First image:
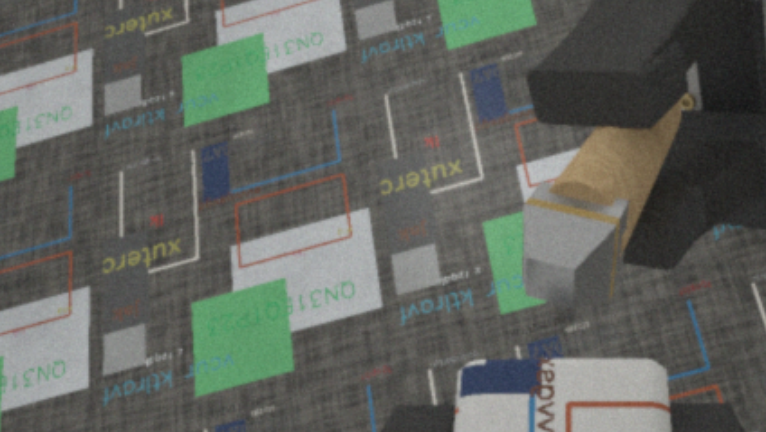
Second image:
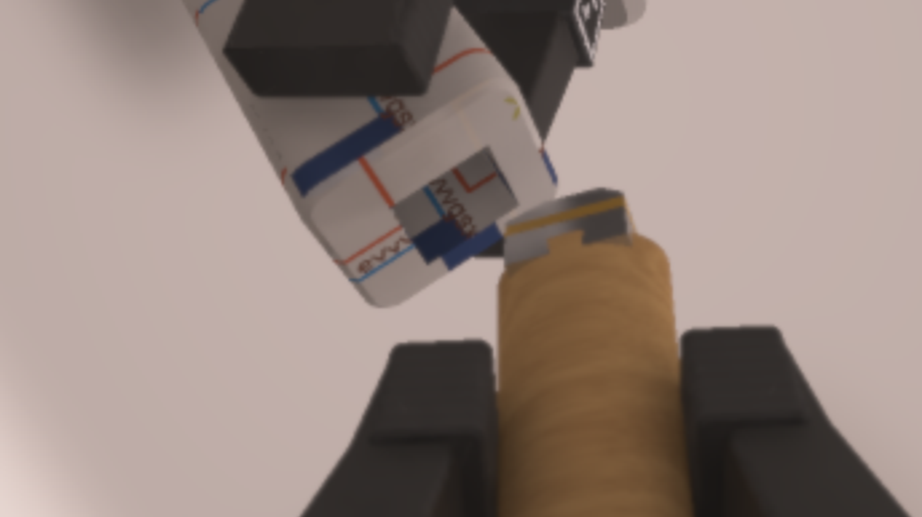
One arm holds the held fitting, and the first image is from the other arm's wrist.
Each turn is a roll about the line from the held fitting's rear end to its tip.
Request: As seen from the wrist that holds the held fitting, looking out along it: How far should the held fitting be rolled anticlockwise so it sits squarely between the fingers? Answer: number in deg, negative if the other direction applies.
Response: -15
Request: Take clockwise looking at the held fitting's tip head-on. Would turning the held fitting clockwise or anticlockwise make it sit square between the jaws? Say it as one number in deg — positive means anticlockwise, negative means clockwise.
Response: 15
